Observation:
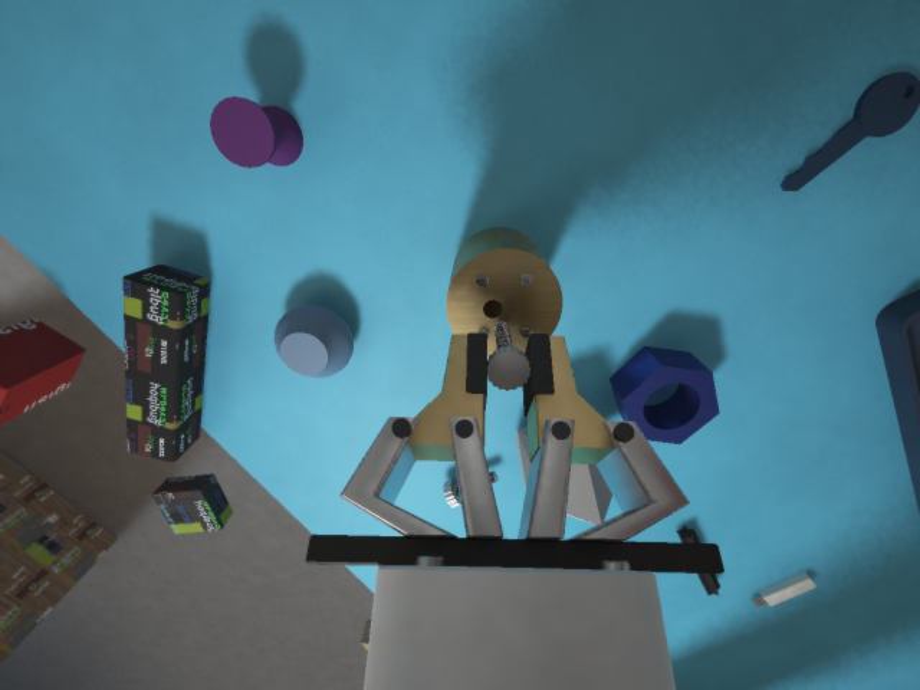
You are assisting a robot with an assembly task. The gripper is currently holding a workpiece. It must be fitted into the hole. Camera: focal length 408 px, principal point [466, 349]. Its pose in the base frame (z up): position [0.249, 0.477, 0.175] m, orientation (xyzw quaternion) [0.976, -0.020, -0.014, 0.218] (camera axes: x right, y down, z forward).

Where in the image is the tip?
[501, 327]
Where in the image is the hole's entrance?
[492, 309]
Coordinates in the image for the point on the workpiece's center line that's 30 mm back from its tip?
[508, 367]
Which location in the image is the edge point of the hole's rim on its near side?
[491, 300]
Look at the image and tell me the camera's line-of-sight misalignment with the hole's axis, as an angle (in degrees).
20°
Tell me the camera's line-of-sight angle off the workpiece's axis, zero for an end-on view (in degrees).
22°
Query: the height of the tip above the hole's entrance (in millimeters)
3 mm
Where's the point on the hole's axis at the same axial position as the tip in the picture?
[493, 311]
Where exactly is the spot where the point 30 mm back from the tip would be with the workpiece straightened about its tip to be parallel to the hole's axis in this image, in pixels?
[508, 369]
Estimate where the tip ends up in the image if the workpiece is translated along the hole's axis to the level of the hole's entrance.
[501, 325]
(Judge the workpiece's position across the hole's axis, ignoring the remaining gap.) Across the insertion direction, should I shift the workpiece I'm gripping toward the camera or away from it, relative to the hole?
I should shift it toward the camera.
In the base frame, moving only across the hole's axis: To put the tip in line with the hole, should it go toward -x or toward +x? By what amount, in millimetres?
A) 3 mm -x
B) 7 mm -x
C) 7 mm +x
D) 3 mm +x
A
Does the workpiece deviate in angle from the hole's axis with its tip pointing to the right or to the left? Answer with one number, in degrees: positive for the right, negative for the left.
0
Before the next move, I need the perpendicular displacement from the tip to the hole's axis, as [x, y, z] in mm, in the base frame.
[-2.9, 5.9, 0.0]
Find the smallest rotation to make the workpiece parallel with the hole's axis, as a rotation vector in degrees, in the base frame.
[1, 0, 0]
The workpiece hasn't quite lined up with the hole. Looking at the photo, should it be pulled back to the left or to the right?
It should be pulled back to the left.
